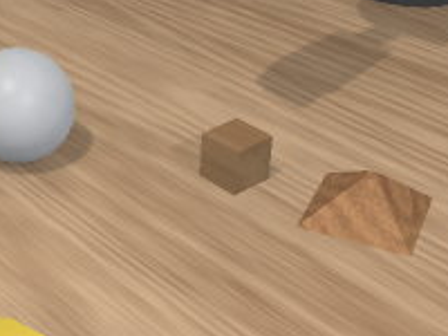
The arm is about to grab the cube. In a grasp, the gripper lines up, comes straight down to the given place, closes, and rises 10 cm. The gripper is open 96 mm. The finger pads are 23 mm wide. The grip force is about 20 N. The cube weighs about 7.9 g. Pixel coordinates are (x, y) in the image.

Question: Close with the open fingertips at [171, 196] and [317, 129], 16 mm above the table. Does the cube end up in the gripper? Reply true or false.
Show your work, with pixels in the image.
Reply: Way in: clear.
The fingers overlap it by 8 mm from their tips.
Width at the pads: 23 mm
Once gripped, the pads press on it head-on.
Weight: about 7.9 g
Center of mass: [235, 156], 8 mm horizontally from the middle of where it's gripped
The pads can hold that.
Answer: true
